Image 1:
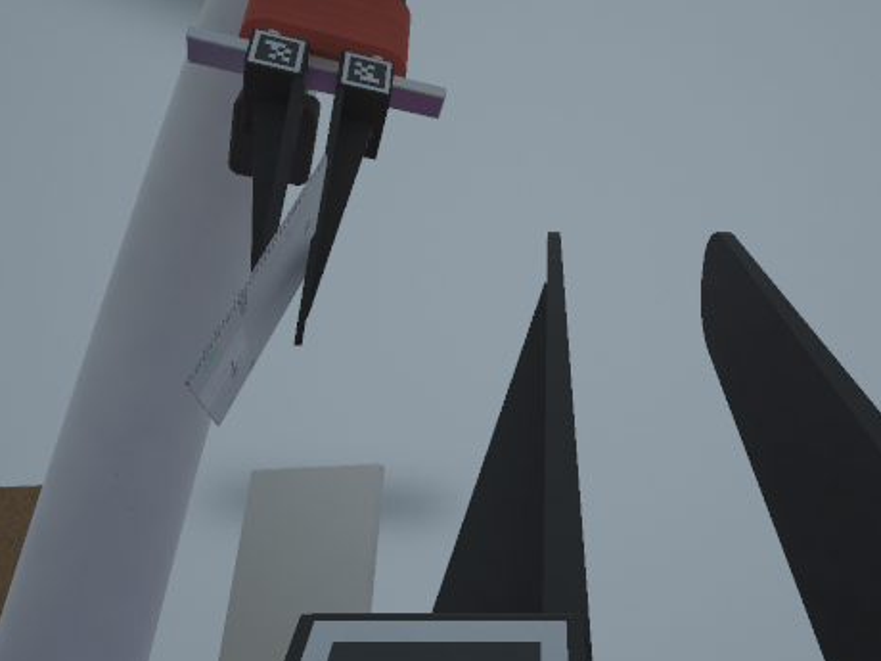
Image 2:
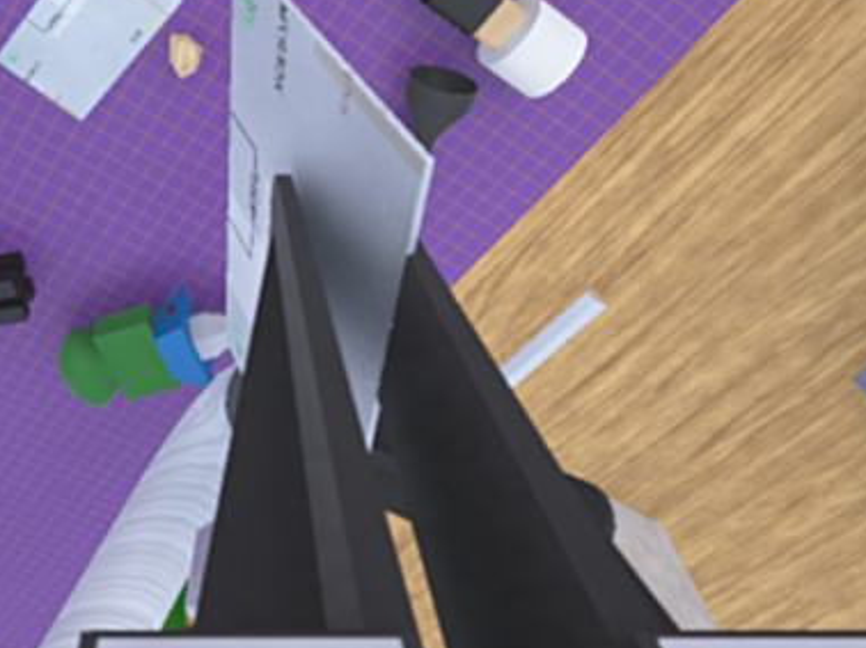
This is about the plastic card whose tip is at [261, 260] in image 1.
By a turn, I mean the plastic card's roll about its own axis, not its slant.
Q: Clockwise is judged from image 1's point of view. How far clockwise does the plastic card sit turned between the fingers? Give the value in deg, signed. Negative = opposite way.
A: 19
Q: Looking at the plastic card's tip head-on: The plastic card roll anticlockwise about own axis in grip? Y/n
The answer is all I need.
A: No
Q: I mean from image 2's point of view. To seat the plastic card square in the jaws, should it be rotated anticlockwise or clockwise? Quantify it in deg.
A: Clockwise, 19 degrees
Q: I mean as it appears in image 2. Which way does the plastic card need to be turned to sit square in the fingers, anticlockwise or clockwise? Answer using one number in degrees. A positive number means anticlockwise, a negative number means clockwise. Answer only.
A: -19
